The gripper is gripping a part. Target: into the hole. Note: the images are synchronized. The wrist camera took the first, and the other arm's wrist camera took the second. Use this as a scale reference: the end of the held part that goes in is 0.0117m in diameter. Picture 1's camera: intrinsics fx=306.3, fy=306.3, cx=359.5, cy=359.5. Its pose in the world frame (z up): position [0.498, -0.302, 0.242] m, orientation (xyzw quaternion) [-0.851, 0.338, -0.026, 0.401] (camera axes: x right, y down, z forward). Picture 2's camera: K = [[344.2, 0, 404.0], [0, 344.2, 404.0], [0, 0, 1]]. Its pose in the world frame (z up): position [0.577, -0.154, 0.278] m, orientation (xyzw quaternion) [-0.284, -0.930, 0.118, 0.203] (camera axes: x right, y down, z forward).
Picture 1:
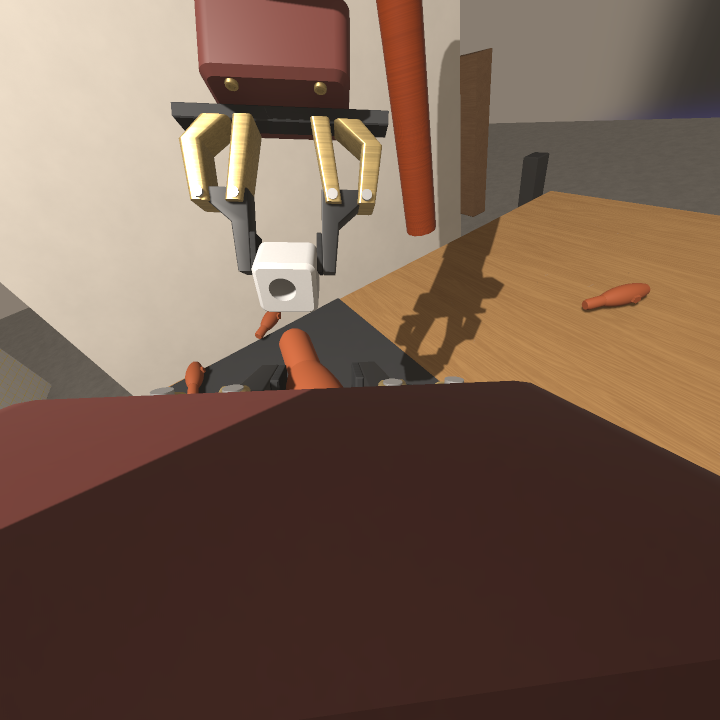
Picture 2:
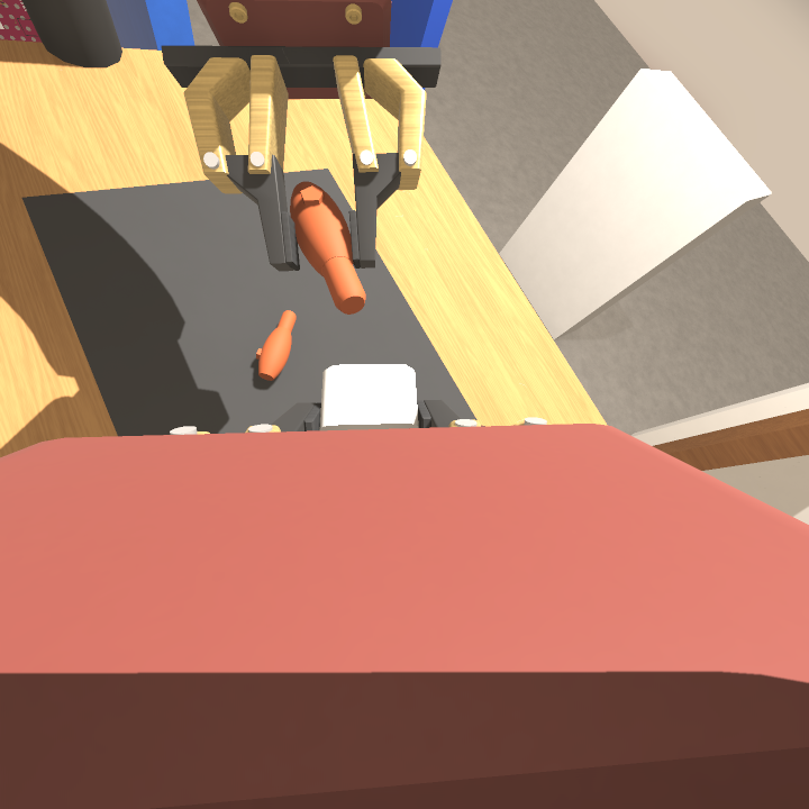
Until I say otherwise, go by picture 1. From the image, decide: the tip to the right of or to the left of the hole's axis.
right
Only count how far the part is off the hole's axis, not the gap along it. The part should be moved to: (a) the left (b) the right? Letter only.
a
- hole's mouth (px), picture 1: (282, 290)
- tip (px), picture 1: (293, 337)
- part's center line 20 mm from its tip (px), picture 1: (307, 376)
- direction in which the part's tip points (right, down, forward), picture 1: [-0.37, -0.70, 0.61]
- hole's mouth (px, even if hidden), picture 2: (375, 381)
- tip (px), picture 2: (352, 305)
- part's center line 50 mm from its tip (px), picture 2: (314, 214)
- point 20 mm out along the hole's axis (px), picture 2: (374, 330)
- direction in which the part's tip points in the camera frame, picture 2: [0.37, 0.85, -0.37]
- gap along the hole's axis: 31 mm
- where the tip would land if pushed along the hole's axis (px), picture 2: (351, 381)
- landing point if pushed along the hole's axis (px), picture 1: (299, 289)
